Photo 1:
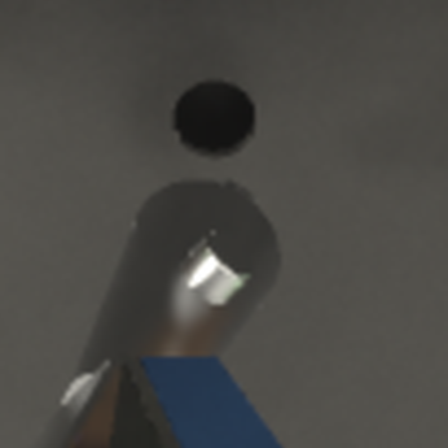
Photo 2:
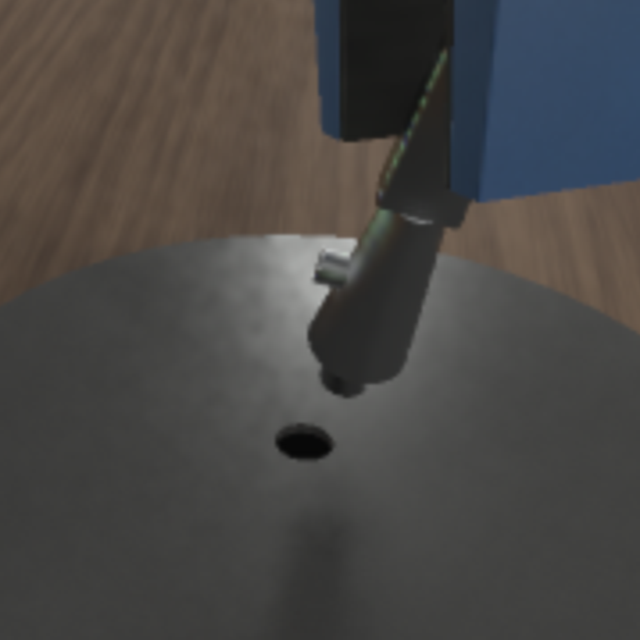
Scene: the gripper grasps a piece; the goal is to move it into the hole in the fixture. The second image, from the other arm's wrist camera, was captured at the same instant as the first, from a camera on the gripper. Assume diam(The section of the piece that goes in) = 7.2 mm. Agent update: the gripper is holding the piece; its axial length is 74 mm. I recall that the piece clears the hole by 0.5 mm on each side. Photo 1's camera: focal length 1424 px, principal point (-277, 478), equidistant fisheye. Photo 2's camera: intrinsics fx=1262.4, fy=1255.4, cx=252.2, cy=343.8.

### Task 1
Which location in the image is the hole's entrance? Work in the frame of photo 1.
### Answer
(214, 119)
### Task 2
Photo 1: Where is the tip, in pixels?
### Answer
(225, 213)
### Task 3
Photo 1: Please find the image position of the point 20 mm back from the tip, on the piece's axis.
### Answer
(166, 320)
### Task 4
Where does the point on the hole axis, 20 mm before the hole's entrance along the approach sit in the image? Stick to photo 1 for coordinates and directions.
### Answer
(232, 214)
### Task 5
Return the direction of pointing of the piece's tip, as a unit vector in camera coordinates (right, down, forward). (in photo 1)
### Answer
[0.51, -0.58, 0.64]
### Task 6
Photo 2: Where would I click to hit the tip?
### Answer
(343, 377)
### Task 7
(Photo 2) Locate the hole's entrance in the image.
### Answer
(304, 442)
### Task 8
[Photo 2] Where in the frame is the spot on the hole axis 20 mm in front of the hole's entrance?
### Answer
(317, 322)
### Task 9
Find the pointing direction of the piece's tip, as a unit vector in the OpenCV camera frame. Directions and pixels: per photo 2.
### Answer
[-0.20, 0.62, 0.76]
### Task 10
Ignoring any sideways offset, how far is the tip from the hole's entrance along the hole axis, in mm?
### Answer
9.3 mm
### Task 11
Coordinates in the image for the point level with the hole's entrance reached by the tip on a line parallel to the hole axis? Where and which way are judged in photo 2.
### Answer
(336, 430)
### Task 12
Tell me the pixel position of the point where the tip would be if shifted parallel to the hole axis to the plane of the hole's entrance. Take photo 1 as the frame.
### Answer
(217, 170)
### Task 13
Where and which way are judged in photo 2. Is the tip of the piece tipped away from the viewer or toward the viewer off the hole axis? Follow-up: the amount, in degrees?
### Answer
15 degrees away
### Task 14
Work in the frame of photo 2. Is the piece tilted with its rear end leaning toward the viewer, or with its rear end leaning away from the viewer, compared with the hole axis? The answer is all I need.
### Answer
toward
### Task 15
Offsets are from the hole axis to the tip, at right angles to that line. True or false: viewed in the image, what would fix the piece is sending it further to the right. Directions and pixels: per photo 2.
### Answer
False
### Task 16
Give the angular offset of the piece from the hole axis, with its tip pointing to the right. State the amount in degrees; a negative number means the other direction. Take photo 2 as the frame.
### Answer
-10
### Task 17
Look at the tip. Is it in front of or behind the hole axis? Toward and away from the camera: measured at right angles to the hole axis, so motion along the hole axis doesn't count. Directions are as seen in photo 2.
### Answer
behind
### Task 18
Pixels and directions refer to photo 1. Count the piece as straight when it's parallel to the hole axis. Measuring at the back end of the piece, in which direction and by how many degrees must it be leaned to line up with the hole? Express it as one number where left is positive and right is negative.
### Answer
-18°
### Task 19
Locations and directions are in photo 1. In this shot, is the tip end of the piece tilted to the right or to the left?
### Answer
It's tilted to the right.
